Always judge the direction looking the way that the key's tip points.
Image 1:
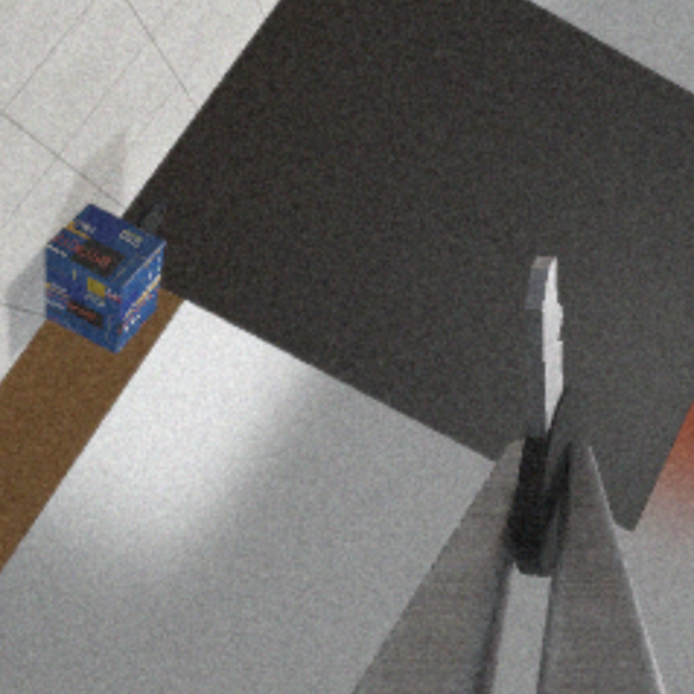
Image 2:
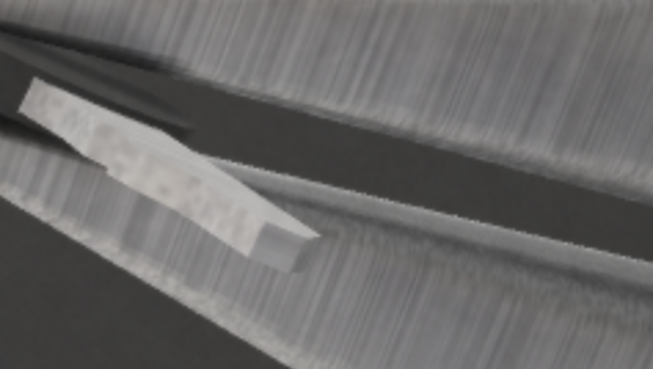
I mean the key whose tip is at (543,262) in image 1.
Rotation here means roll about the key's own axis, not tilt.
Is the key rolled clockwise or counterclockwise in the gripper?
Counterclockwise

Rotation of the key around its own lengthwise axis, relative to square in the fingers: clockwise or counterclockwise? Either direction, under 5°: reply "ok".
Counterclockwise
